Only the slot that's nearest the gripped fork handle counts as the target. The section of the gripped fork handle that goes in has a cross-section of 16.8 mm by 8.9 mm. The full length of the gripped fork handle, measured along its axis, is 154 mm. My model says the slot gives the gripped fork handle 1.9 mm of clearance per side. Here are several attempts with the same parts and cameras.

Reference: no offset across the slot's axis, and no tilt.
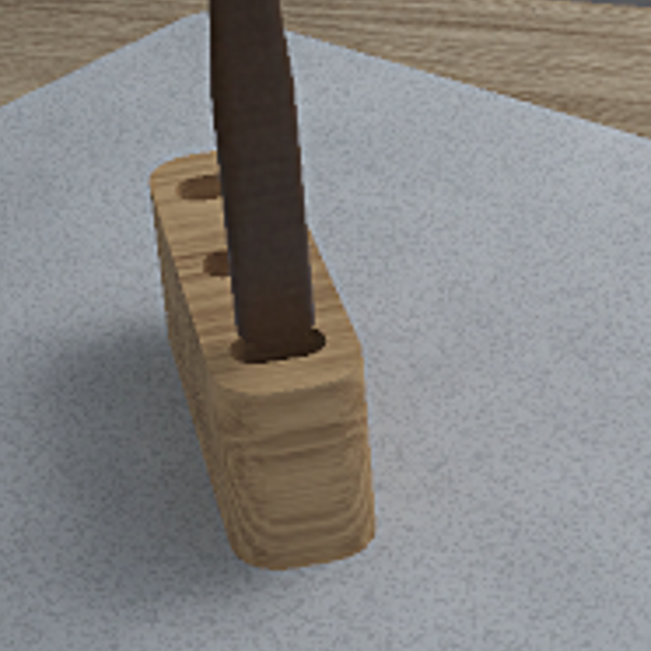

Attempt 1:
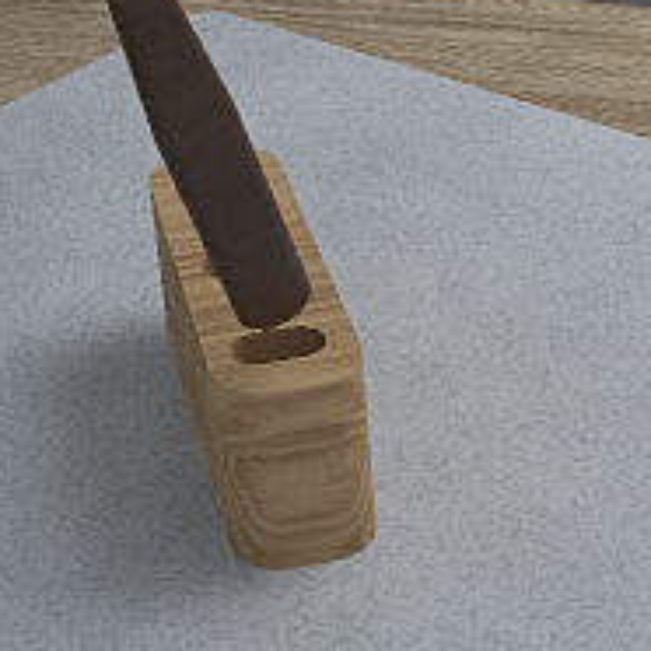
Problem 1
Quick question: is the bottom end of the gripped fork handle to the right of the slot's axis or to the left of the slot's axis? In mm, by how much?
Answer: 1.1 mm right
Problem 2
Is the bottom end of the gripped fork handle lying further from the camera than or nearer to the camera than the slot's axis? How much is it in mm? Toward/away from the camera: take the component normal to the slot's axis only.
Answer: 4.7 mm nearer
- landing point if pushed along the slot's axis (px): (284, 356)
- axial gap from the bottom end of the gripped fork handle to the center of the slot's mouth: 10.2 mm

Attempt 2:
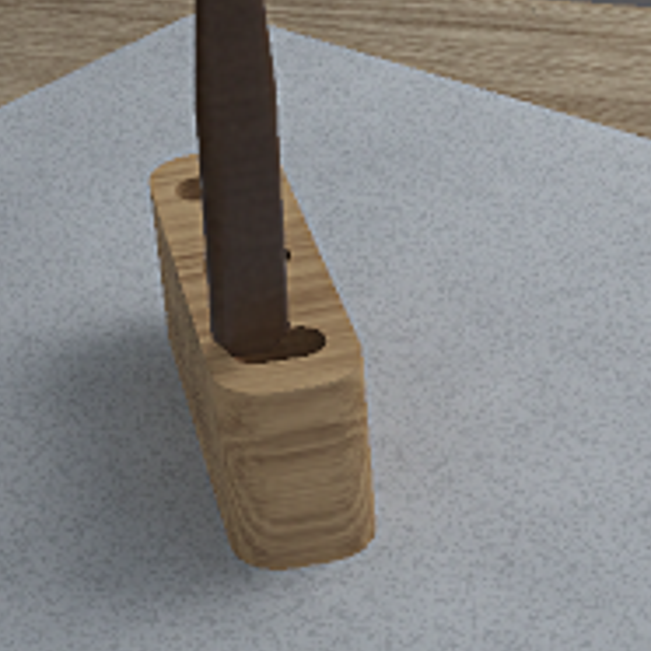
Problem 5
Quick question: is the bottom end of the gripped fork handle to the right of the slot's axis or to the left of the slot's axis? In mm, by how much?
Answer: 5.5 mm left
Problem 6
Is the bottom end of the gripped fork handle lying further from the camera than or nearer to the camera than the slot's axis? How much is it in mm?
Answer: 1.4 mm nearer
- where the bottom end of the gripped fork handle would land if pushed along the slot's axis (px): (251, 351)
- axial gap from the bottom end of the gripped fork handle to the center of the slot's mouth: 0.6 mm

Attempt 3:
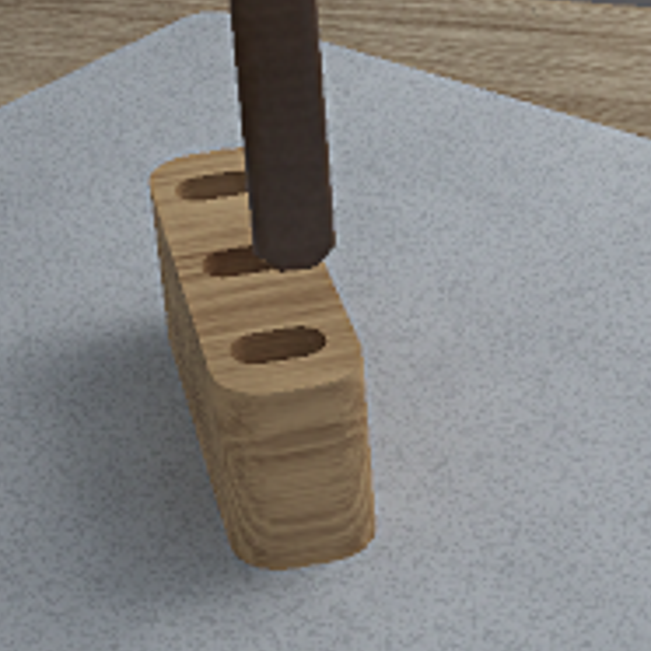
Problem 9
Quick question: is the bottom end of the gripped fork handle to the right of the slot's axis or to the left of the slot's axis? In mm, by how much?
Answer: 5.4 mm right
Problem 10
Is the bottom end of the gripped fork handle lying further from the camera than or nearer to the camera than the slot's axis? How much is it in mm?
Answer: 3.4 mm nearer
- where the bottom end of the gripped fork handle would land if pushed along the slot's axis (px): (304, 351)
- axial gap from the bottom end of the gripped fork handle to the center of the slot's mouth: 20.9 mm

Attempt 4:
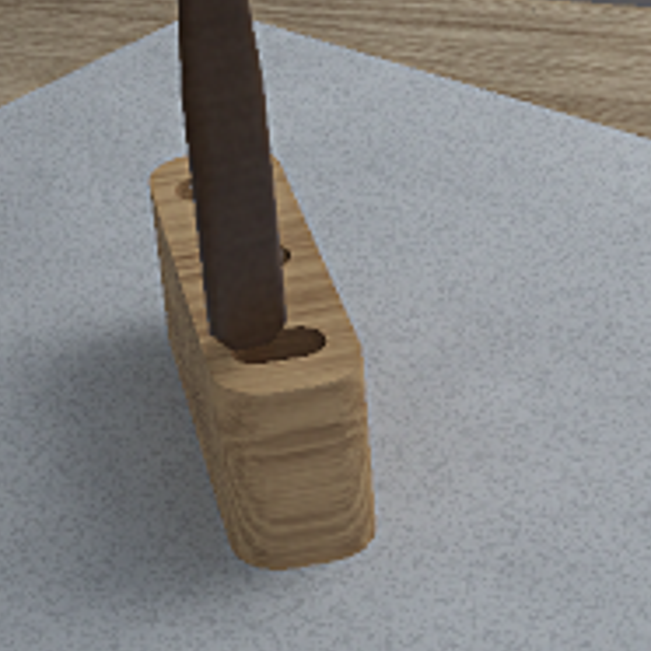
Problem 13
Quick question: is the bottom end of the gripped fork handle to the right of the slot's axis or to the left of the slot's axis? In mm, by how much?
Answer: 5.7 mm left
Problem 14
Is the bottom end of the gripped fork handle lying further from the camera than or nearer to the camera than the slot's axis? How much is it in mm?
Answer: 0.8 mm nearer
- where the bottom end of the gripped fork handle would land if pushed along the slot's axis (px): (250, 349)
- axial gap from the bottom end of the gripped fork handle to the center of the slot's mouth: 1.9 mm

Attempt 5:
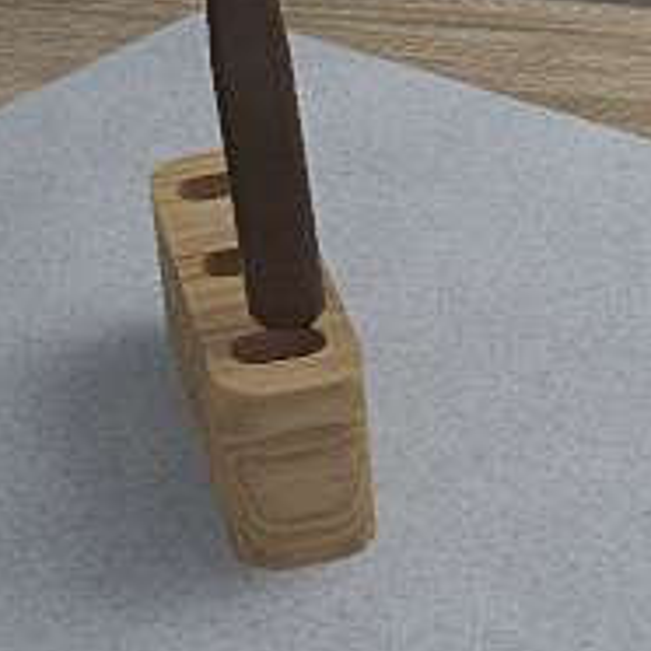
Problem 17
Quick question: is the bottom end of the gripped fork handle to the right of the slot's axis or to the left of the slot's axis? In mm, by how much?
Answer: 3.0 mm right
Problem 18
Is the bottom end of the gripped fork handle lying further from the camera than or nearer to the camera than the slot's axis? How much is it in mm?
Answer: 5.3 mm further
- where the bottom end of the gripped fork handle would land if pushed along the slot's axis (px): (290, 330)
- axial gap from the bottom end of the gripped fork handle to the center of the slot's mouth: 1.0 mm

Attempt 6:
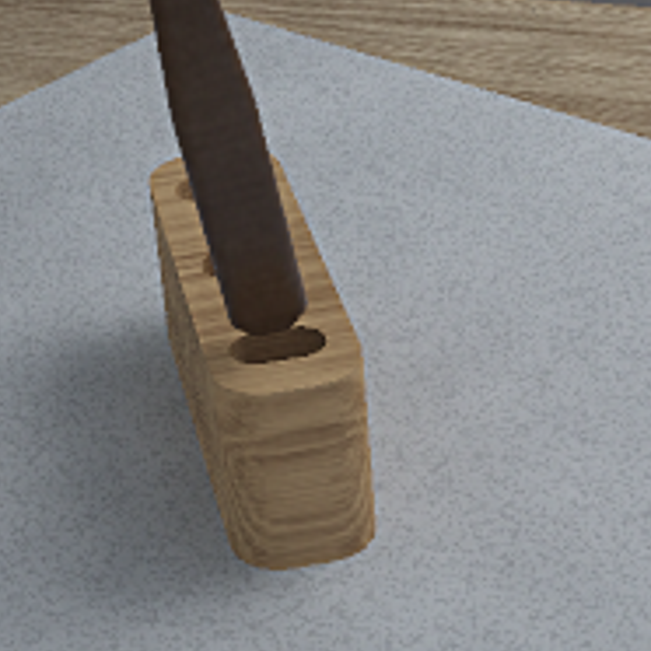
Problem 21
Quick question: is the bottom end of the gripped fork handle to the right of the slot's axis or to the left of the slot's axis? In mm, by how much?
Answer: 0.7 mm left
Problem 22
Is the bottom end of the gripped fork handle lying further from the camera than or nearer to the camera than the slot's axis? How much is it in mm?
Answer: 2.3 mm further
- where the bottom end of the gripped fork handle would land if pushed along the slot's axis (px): (273, 339)
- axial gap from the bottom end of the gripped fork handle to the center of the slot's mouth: 3.6 mm

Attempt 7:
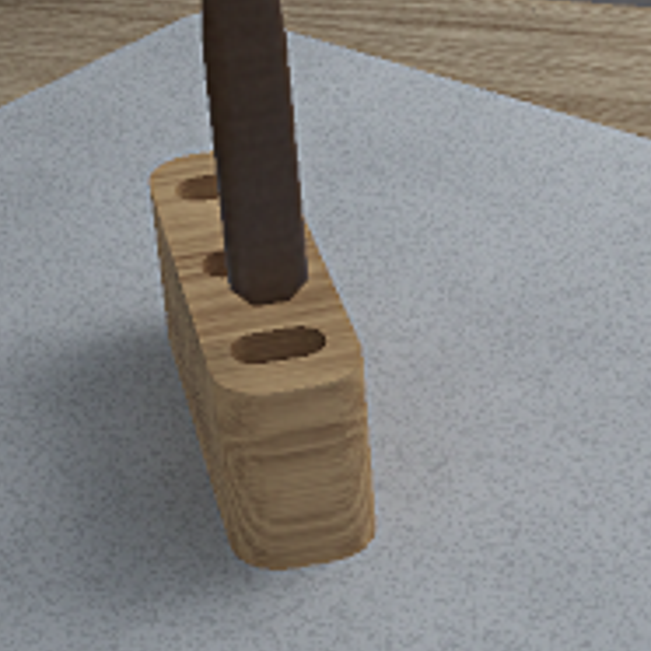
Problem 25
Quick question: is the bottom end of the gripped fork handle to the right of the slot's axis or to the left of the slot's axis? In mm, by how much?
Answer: 0.5 mm left
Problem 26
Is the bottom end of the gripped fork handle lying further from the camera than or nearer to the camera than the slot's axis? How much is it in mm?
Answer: 1.6 mm further
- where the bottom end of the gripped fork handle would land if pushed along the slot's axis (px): (274, 341)
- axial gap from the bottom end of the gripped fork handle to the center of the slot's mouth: 10.7 mm
